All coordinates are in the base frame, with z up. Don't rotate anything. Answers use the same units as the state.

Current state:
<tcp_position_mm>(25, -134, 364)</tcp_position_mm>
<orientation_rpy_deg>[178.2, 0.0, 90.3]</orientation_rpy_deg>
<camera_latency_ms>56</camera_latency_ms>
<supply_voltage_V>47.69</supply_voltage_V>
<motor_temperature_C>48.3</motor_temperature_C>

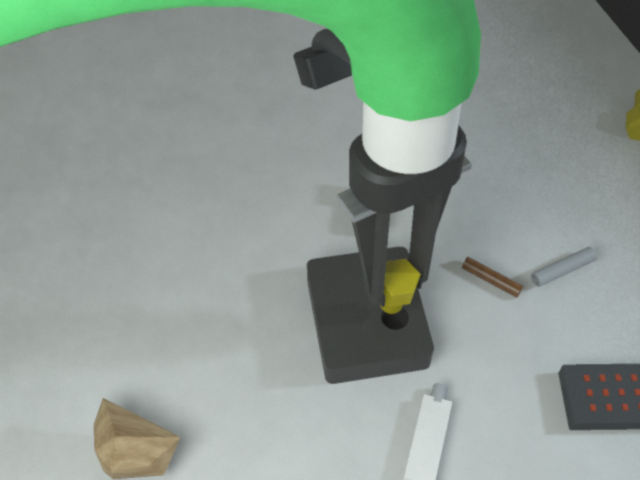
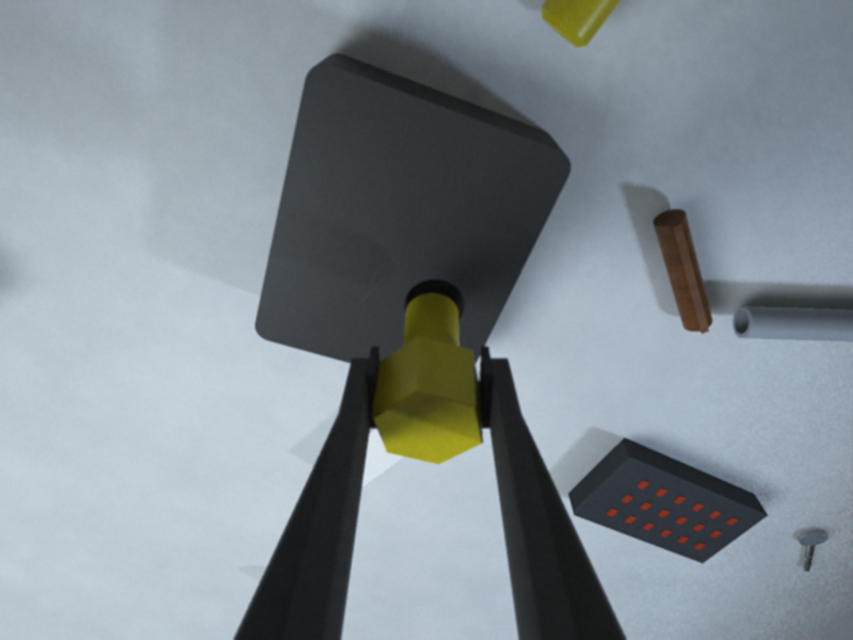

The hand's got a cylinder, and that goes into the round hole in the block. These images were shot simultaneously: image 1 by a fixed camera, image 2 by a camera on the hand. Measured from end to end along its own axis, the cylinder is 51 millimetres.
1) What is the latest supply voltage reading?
47.69 V
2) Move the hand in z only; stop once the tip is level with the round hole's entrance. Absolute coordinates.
(25, -134, 351)
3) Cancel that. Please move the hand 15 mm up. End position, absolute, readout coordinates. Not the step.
(25, -134, 379)
